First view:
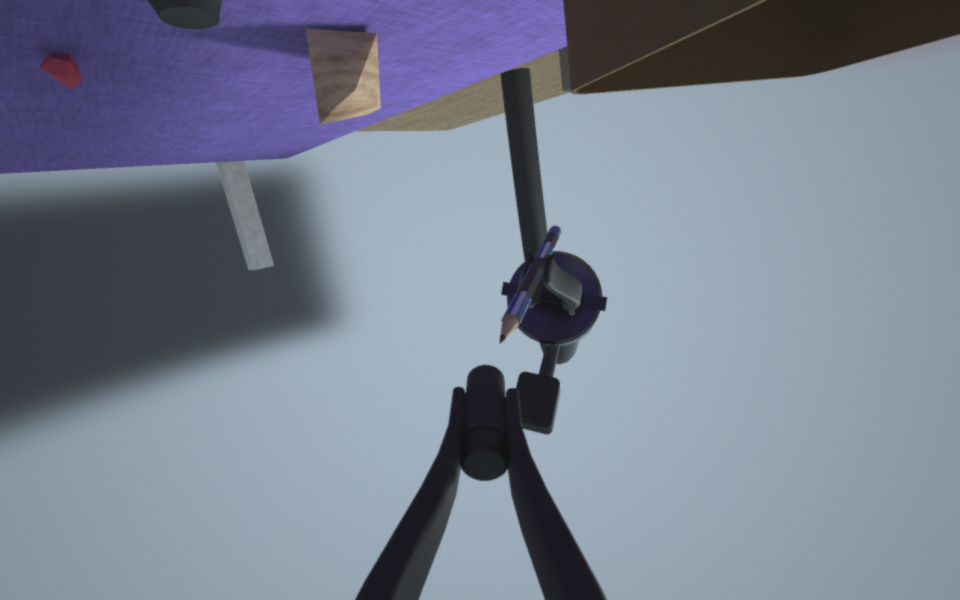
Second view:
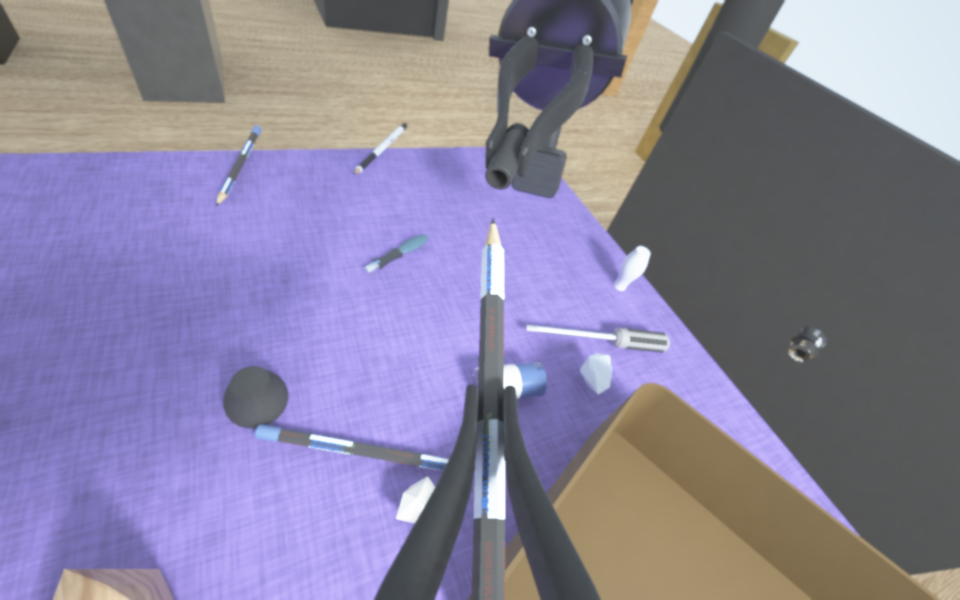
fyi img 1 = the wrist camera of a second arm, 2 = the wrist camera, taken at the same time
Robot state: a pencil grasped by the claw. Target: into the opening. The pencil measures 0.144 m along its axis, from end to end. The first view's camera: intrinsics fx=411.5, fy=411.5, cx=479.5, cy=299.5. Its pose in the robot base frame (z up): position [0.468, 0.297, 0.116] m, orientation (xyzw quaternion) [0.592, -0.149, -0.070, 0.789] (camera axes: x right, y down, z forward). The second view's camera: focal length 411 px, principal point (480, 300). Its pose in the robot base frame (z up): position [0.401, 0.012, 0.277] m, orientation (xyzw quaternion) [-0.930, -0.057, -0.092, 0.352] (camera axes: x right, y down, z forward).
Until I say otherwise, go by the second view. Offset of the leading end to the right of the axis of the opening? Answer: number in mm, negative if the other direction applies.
5
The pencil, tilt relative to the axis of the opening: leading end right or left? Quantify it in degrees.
left, 17 deg
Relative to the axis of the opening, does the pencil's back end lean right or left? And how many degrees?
right, 17 deg
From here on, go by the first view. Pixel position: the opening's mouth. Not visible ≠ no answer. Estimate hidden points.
(485, 380)
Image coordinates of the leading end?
(500, 342)
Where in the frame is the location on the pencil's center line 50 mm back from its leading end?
(526, 288)
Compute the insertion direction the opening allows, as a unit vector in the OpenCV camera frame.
[-0.02, 0.39, -0.92]
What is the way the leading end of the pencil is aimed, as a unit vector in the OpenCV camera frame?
[-0.30, 0.45, -0.84]
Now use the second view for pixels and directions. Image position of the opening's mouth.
(497, 178)
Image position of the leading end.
(493, 218)
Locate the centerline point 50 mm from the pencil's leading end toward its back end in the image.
(491, 324)
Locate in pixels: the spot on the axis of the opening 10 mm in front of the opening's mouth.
(491, 192)
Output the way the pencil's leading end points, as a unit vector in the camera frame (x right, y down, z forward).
[0.03, -0.85, 0.53]
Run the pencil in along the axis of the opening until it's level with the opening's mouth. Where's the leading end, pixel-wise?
(509, 181)
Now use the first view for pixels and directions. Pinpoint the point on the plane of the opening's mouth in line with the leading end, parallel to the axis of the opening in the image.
(502, 379)
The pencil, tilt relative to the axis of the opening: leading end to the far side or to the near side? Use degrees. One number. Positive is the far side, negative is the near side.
4
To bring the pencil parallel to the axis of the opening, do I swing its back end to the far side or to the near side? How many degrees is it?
far side, 4 deg
